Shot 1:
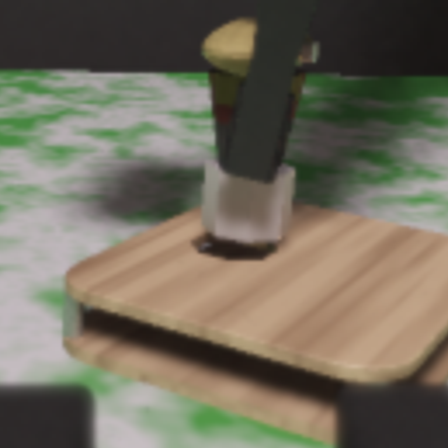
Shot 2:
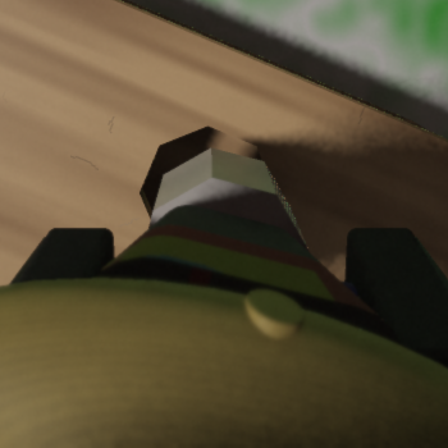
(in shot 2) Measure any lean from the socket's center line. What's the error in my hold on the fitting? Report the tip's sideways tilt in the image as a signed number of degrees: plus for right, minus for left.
-2°
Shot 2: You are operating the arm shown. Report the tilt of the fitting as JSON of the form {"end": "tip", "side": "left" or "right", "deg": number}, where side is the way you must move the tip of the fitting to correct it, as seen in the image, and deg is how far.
{"end": "tip", "side": "right", "deg": 2}
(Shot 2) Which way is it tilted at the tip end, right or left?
left
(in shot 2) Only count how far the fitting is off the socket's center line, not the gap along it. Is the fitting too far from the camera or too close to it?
Too far from the camera, by 2 mm.
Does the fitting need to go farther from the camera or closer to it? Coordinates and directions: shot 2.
Closer to the camera, by 2 mm.
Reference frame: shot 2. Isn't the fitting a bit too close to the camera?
No
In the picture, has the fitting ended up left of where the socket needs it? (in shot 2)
No
